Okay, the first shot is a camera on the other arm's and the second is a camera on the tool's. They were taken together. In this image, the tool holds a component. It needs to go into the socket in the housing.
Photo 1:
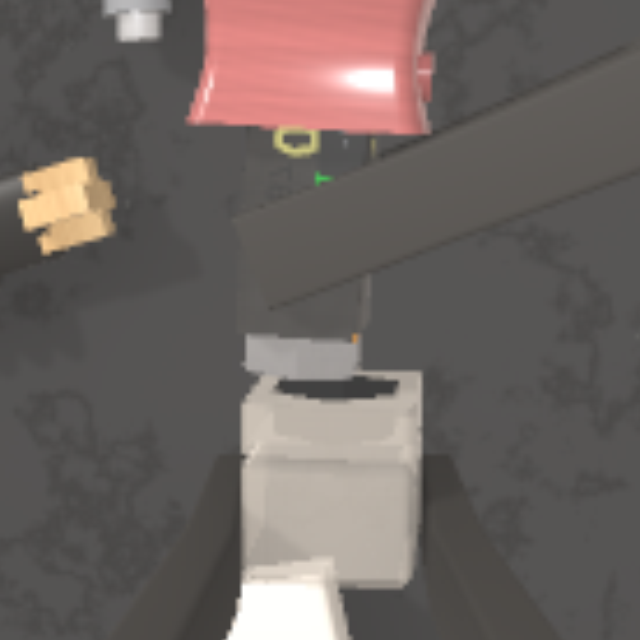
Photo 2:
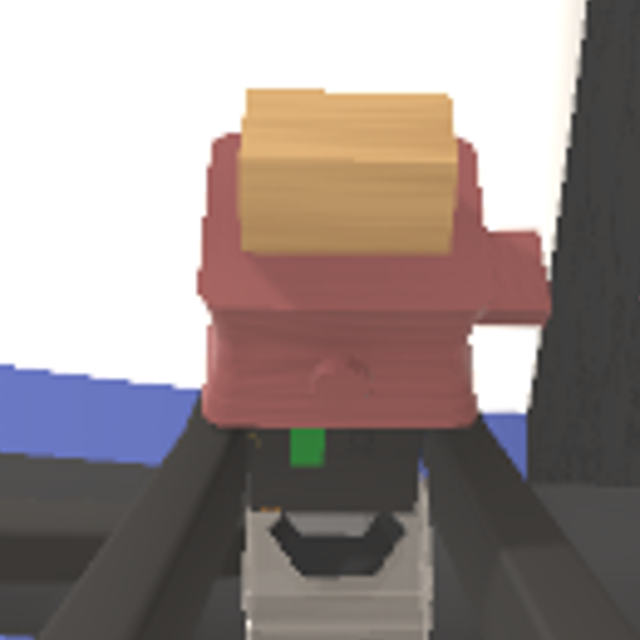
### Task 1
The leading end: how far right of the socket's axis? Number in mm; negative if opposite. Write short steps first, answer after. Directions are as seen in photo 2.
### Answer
Leading end at [331, 495], socket at [337, 530]
Gap along the axis ≈ 2.2 mm
Pushed straight in, it lands at [331, 505]
Its miss has a component of 6.6 px left
Scale that way ≈ 7.77 px/mm
Offset = 6.6 / 7.77 = 0.8 mm
Answer: -0.8

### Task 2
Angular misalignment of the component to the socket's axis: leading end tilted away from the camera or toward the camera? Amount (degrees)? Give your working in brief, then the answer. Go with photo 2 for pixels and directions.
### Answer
Leading end at [331, 495]
50 mm back along its center line: [344, 218]
If it were straight, that would be at [331, 207]
The difference has a component of 10.9 px toward the camera
At about 5.85 px/mm, that's 10.9 / 5.85 = 1.9 mm
Its tail end leans asin(1.9 / 50) = 2° that way, so its leading end points away from the camera
Answer: away, 2°

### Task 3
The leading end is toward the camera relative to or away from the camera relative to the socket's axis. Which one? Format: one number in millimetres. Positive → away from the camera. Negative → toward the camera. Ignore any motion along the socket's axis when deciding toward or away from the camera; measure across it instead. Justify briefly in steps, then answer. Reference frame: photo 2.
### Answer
Photo 2: leading end at [331, 495], socket at [337, 530]
Photo 1: leading end at [303, 370], socket at [336, 386]
Let g be the gap along the axis, d the offset away from photo 2's camera, and s the offset to the right in photo 2
s ≈ -0.9 mm
In photo 2 it looks 4.7 mm out along the axis: 0.61 g + 0.79 d = 4.7
In photo 1 it looks 2.1 mm out along the axis: 0.98 g + 0.02 d + 0.21 s = 2.1
Solving: g = 2.2 mm, d = 4.2 mm
Answer: +4.2

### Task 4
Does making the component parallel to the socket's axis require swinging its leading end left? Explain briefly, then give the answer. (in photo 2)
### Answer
Leading end at [331, 495]
50 mm back along its center line: [344, 218]
If it were straight, that would be at [331, 207]
The difference has a component of 13.3 px right
At about 9.23 px/mm, that's 13.3 / 9.23 = 1.4 mm
Its tail end leans asin(1.4 / 50) = 2° that way, so its leading end points left
Answer: no
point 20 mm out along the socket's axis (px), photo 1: [339, 233]
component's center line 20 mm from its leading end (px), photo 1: [311, 215]
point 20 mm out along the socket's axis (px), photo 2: [338, 430]
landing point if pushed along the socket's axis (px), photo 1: [302, 386]
